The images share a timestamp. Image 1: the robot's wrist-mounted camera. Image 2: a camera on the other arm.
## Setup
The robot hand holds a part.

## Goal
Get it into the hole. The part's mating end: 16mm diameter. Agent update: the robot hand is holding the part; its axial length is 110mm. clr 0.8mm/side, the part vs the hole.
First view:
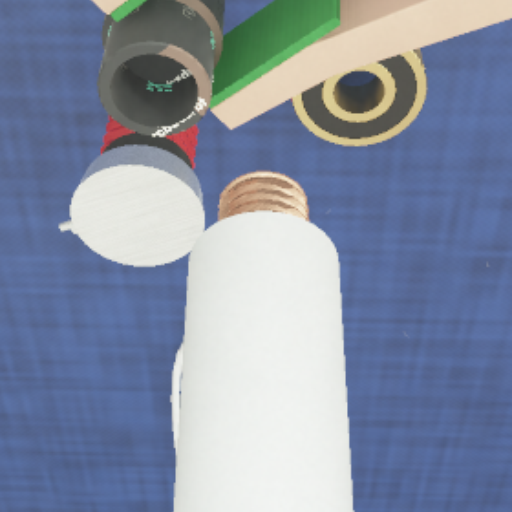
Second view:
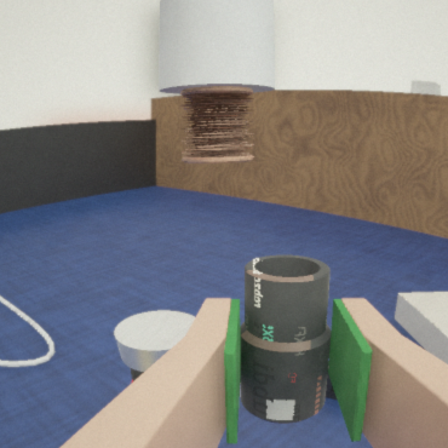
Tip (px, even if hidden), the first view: (263,202)
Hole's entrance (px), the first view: (154,91)
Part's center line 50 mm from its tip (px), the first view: (263,446)
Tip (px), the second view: (217,161)
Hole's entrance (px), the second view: (287,266)
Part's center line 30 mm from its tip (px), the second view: (216,26)
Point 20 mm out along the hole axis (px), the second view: (289,191)
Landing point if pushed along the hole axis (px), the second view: (220,284)
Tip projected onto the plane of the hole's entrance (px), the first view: (263,107)
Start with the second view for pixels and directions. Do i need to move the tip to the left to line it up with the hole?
No
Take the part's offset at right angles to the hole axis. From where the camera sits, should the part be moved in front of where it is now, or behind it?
behind
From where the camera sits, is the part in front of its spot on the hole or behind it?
in front
